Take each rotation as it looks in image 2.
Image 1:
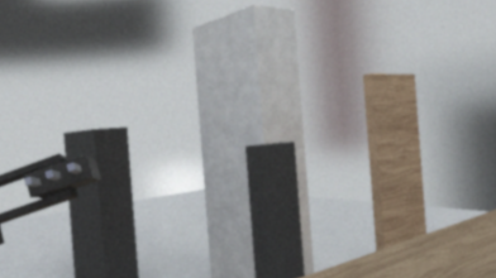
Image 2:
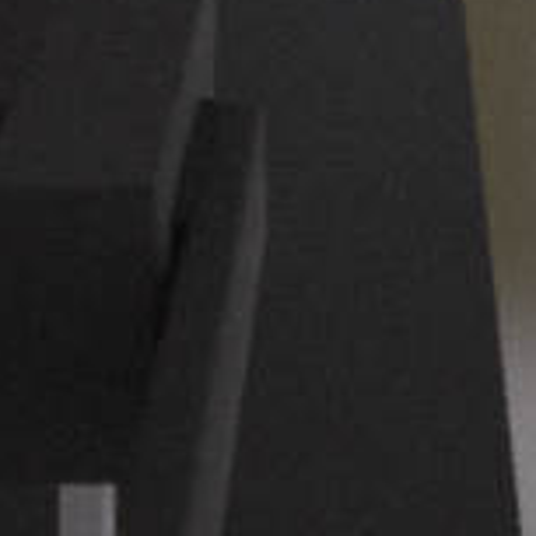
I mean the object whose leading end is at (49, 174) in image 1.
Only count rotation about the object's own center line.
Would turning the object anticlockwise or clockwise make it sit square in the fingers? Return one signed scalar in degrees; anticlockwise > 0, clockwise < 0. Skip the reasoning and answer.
-2
